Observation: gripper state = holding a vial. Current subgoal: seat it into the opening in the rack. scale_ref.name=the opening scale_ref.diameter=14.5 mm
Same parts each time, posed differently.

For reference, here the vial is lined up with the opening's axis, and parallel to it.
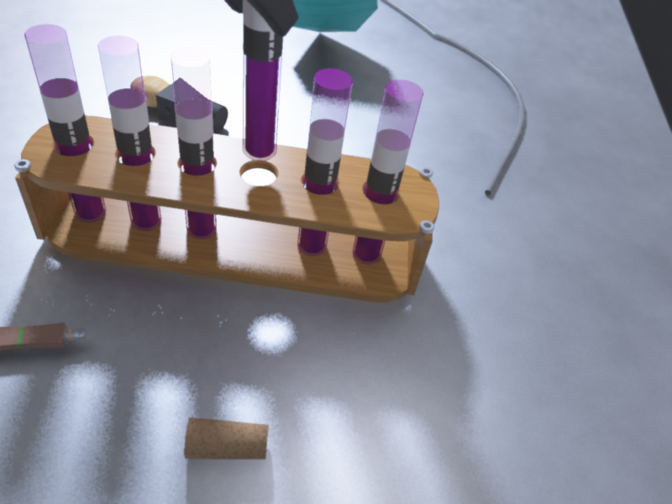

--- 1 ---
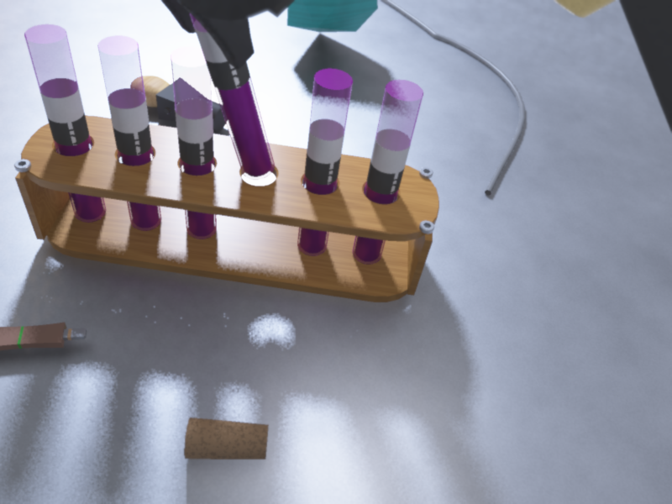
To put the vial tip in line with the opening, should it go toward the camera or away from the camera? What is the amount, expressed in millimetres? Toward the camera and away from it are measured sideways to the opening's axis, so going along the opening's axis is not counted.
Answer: away, 0.3 mm
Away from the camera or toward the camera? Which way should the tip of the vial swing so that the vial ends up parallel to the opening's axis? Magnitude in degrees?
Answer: toward, 2°
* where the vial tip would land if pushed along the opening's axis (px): (258, 172)
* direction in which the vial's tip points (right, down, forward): [0.12, 0.64, 0.76]

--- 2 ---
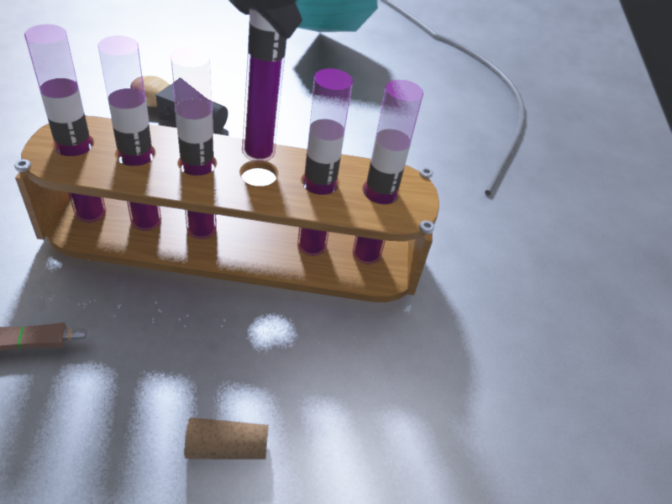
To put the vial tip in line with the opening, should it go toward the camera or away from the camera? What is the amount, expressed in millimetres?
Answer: toward, 4.1 mm
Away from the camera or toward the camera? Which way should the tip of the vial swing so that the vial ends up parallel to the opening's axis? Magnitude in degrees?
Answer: away, 4°
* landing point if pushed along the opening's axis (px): (257, 165)
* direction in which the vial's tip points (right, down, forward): [-0.16, 0.73, 0.67]

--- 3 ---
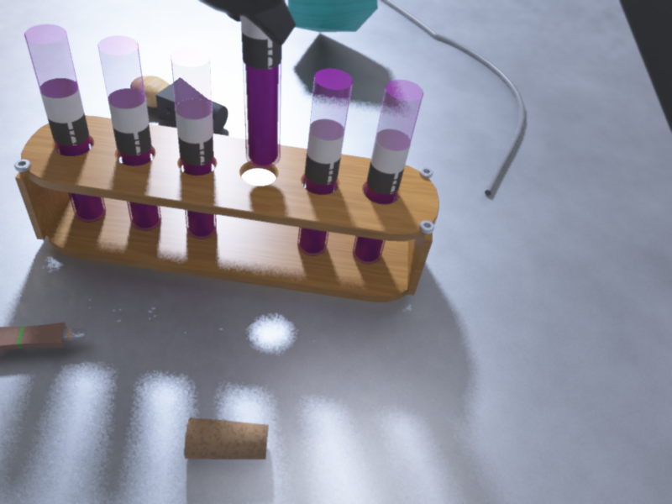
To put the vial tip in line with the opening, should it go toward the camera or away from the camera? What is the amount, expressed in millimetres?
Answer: away, 2.0 mm
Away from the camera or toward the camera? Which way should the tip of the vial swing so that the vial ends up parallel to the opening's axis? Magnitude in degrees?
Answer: 0°
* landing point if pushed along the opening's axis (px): (262, 175)
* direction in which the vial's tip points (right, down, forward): [-0.08, 0.68, 0.73]
